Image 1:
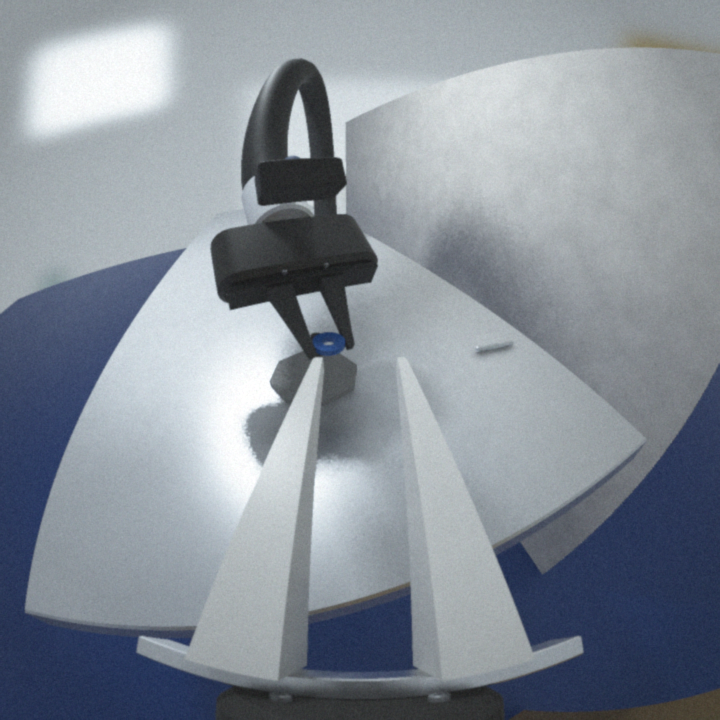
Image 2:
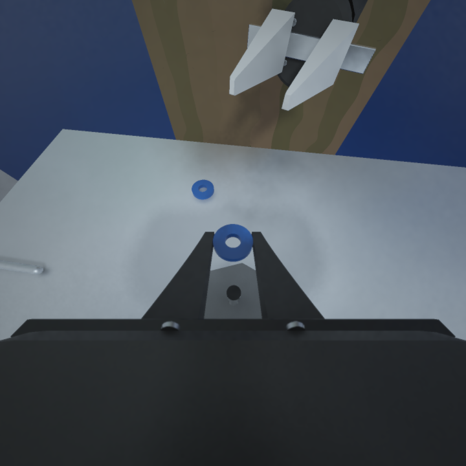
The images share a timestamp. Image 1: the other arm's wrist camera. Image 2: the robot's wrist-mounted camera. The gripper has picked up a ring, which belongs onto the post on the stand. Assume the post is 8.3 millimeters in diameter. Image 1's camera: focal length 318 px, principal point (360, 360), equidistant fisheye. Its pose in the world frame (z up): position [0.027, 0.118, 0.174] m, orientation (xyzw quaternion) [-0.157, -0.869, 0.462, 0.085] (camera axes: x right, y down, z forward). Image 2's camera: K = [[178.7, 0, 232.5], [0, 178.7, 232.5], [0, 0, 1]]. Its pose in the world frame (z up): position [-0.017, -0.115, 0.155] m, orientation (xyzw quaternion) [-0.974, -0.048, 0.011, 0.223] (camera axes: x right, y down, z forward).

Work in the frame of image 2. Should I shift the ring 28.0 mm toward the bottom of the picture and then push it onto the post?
Not yet. Swing the ring's back end 5.6° toward the bottom of the picture, pivoting on its lower end. Then make that move, and slide it straight on.
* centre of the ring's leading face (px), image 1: (328, 345)
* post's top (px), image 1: (315, 334)
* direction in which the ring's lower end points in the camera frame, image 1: [-0.04, 0.77, 0.63]
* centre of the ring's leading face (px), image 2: (232, 243)
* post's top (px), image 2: (233, 292)
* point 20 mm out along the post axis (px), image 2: (233, 286)
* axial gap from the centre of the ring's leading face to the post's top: 4.8 mm
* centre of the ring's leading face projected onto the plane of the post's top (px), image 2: (232, 246)
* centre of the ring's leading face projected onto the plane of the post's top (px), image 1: (329, 351)

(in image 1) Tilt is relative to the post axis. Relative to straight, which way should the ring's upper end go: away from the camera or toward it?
Its upper end should go away from the camera.

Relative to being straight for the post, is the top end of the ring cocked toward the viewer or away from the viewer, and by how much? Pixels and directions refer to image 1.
Toward the viewer, 5.5°

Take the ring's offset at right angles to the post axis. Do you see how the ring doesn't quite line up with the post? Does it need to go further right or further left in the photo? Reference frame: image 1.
It needs to go further left.
